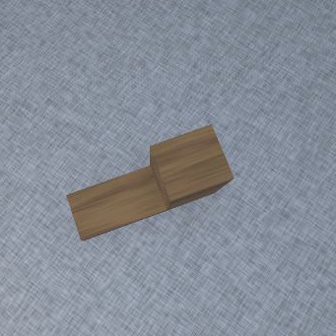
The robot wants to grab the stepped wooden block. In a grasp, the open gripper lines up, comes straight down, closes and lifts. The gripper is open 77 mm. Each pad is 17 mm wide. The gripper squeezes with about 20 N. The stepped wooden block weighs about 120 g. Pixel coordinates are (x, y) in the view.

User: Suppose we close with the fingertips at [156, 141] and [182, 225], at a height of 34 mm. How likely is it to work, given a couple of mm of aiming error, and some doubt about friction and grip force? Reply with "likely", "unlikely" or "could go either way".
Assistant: likely
